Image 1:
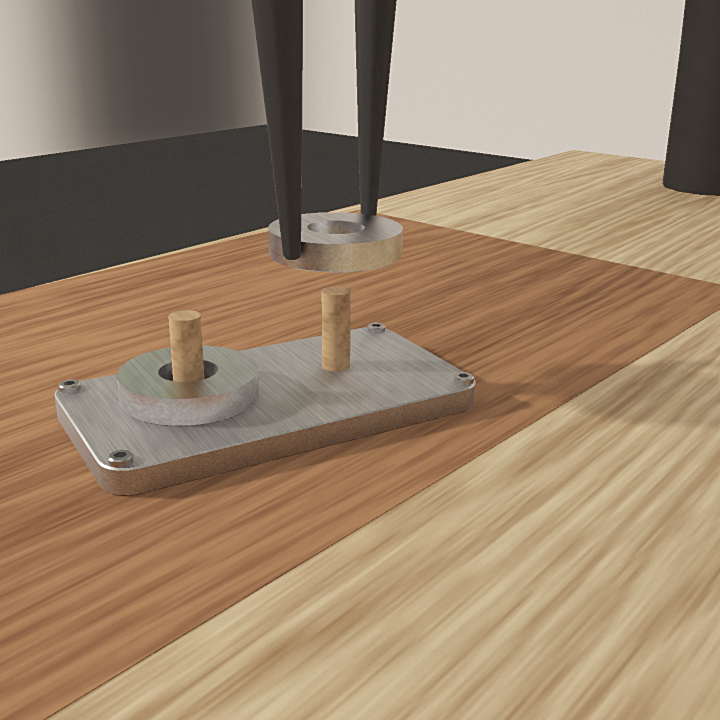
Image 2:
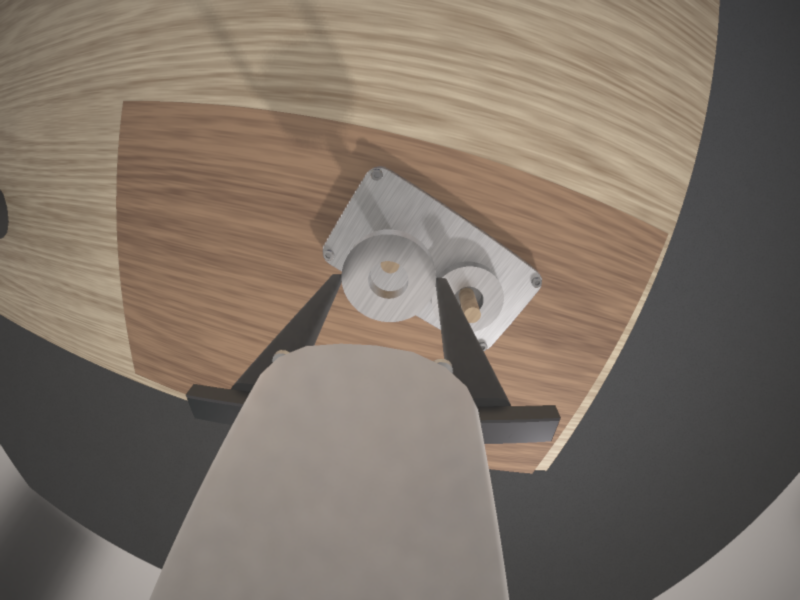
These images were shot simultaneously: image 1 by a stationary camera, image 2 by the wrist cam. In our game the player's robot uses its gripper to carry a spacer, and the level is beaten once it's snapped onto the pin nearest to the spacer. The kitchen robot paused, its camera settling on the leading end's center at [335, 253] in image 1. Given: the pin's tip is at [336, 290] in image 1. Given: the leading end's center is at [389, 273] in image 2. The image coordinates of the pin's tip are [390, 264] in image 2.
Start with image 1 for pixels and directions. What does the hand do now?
It's lined up and straight, so guide it straight on.
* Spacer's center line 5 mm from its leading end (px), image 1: [335, 239]
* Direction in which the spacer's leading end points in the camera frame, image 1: [-0.01, 0.93, 0.38]
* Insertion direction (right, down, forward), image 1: [-0.01, 0.92, 0.38]
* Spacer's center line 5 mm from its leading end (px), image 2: [388, 277]
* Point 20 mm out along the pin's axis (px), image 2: [386, 279]
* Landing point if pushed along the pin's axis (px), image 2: [391, 264]
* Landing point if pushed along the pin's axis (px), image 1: [335, 291]
